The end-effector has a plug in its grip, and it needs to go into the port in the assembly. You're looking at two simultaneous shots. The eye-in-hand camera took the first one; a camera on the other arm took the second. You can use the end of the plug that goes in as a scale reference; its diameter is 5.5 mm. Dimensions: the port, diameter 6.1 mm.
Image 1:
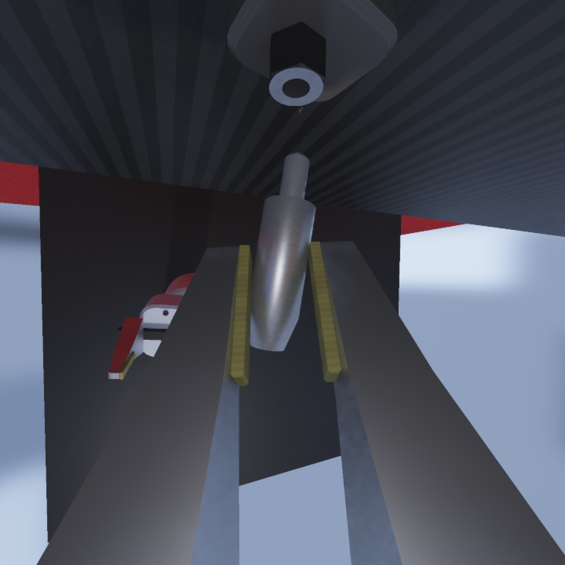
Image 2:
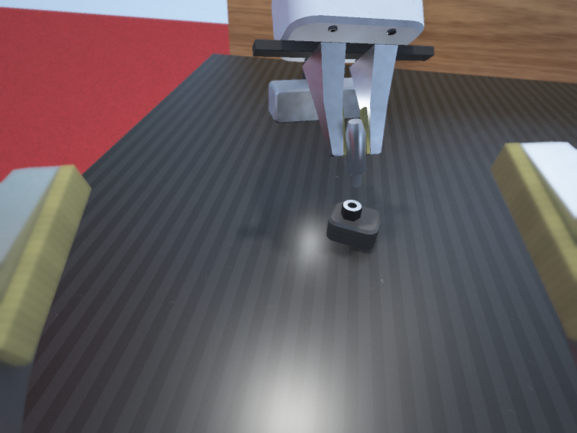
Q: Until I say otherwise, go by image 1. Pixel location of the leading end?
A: [297, 157]
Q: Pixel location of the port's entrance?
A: [296, 88]
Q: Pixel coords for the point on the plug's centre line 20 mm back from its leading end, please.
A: [283, 246]
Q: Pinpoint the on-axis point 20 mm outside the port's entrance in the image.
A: [294, 181]
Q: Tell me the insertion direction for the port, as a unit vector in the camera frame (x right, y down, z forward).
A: [0.01, -1.00, -0.04]
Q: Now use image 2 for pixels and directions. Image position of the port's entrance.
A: [352, 205]
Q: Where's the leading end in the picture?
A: [356, 185]
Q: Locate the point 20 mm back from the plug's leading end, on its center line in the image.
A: [355, 156]
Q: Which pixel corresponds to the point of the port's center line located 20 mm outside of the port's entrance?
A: [357, 179]
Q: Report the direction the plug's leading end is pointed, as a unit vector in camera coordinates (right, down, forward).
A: [0.13, 0.80, 0.59]
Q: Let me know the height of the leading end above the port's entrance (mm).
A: 15 mm
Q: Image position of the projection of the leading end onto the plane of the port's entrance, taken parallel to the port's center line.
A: [353, 205]
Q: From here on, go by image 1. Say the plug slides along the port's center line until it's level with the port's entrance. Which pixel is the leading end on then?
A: [298, 88]
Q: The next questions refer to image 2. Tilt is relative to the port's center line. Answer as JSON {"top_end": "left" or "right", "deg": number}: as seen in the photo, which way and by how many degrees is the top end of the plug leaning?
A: {"top_end": "left", "deg": 10}
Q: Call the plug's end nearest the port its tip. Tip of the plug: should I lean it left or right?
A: Left.
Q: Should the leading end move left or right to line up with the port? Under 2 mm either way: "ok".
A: ok
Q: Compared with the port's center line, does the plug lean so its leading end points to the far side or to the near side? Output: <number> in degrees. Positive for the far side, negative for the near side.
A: 0
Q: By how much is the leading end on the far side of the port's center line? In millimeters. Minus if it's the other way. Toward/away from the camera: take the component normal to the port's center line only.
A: 0
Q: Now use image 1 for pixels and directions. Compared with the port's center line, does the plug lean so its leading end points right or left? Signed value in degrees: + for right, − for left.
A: 8
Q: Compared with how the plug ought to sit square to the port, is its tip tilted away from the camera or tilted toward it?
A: Away from the camera
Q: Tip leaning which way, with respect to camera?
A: Away from the camera.
